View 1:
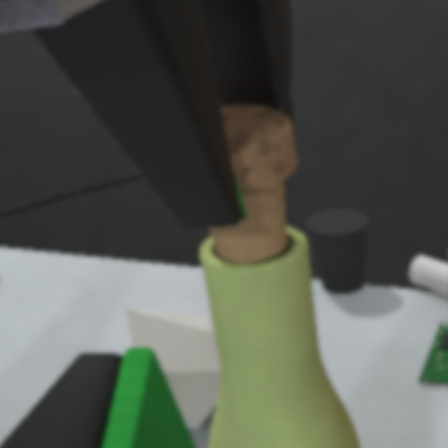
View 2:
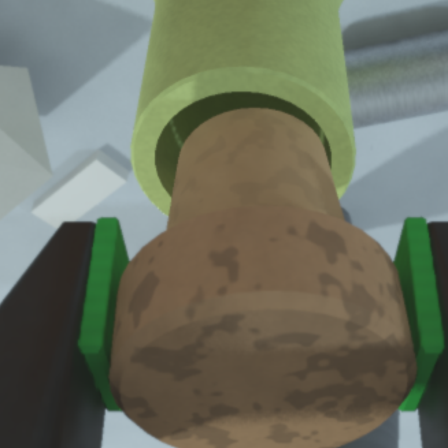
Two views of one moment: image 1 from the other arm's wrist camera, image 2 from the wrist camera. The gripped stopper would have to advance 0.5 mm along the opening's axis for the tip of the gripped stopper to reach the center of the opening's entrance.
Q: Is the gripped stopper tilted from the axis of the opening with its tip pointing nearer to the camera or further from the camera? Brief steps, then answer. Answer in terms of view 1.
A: If it were straight, the gripped stopper would be seen about 65° from end-on
It's seen about 63° from end-on
Its back end leans 65 - 63 = 2° nearer to the camera, so its tip points further from the camera
So: Further
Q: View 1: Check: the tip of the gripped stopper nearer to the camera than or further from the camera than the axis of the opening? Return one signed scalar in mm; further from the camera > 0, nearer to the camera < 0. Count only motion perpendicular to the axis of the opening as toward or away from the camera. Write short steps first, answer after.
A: View 1: tip at [251, 245], opening at [253, 245]
View 2: tip at [252, 167], opening at [243, 164]
Let g be the gap along the axis, d the offset away from view 1's camera, and s the offset to the right in view 1
s ≈ -0.4 mm
In view 1 it looks 0.1 mm out along the axis: 0.9 g + 0.43 d = 0.1
In view 2 it looks 1.1 mm across the axis (right is positive): -0.9 d - 0.44 s = 1.1
Solving: g = 0.6 mm, d = -1.0 mm
So: -1.0
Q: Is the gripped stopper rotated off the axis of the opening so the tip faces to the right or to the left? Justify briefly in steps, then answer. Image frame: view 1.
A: Tip at [251, 245]
30 mm back along its center line: [230, 128]
If it were straight, that would be at [233, 126]
The difference has a component of 4.0 px to the left
At about 4.45 px/mm, that's 4.0 / 4.45 = 0.9 mm
Its back end leans asin(0.9 / 30) = 2° that way, so its tip points to the right
So: Right
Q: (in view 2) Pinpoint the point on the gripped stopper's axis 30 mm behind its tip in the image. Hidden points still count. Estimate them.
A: [263, 389]
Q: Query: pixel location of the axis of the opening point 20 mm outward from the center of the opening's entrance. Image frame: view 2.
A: [240, 297]
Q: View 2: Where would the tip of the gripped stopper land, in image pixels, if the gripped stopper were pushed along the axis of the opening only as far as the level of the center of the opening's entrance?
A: [252, 164]
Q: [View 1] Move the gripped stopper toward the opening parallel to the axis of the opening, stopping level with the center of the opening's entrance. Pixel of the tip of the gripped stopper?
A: [252, 247]
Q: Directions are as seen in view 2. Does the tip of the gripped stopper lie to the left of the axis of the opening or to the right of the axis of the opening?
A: Right
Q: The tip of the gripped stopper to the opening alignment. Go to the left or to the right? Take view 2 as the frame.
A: Left
